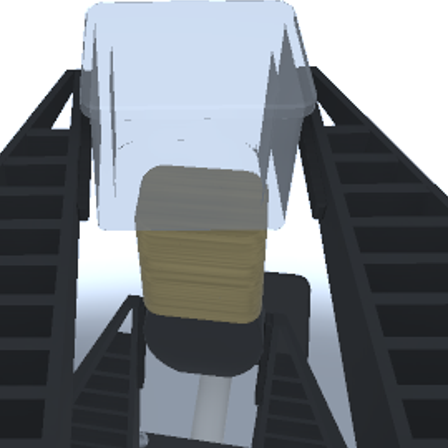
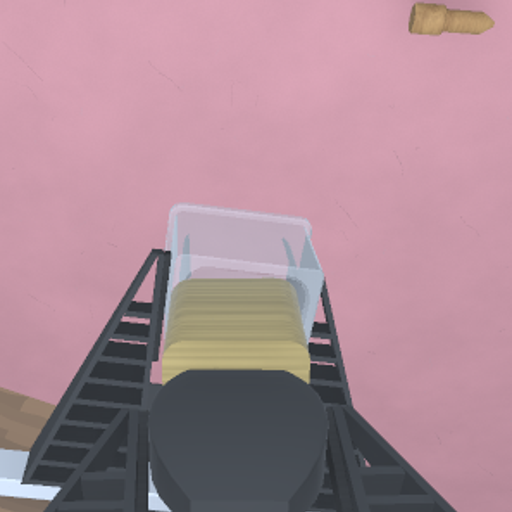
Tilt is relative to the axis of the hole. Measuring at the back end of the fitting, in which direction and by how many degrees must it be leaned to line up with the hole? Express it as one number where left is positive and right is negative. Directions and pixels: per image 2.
-3°
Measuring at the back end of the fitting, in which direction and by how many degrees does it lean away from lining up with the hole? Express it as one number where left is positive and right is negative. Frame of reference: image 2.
+3°
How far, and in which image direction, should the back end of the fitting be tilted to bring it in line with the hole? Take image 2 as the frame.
3° to the right
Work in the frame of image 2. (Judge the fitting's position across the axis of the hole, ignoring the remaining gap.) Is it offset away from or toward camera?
Toward
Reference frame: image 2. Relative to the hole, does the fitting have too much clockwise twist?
No.
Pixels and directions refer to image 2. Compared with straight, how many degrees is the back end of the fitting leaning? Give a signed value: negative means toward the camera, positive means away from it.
-2°
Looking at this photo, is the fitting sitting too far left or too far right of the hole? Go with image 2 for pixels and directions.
It's sitting too far left.
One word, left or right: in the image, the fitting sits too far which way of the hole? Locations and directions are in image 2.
left
